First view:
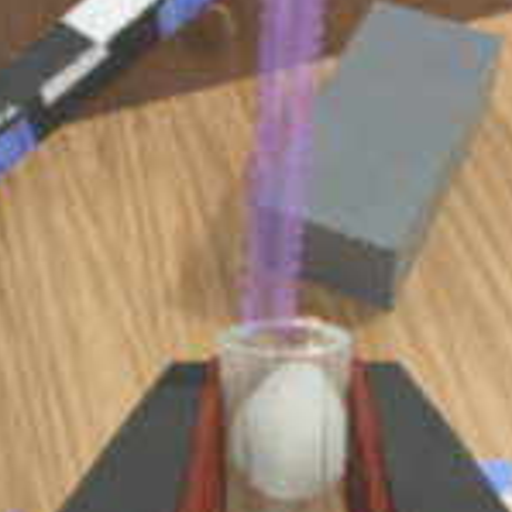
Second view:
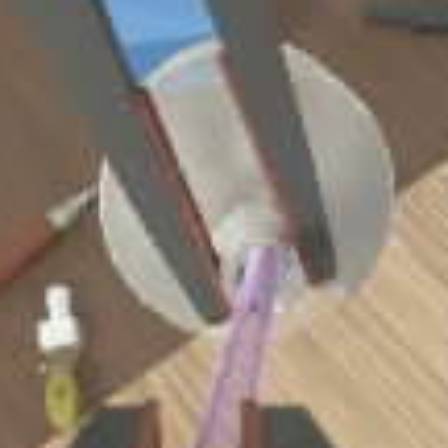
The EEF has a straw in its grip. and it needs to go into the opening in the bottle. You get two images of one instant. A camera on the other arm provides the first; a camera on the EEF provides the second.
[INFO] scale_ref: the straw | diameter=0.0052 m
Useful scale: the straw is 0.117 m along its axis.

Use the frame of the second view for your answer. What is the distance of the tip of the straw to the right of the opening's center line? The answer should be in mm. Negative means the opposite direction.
0.5

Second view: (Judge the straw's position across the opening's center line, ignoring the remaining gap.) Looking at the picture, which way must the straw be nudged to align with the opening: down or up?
Down

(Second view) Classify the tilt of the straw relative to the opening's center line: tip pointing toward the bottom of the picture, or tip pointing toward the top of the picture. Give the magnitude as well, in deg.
0 degrees
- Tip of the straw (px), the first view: x=265, y=326
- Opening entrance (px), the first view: x=284, y=334
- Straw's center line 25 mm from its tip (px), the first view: x=288, y=53
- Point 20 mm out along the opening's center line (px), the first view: x=284, y=126
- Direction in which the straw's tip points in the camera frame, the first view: [-0.09, 0.94, 0.32]
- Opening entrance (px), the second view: x=262, y=278
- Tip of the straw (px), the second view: x=266, y=258
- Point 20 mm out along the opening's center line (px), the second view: x=268, y=311
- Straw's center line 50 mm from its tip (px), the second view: x=245, y=350
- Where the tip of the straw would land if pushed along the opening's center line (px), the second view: x=265, y=256
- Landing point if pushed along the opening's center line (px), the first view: x=265, y=342

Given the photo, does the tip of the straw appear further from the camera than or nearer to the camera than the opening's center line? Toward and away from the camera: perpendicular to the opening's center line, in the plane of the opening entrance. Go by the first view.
Nearer

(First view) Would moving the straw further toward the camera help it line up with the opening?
No
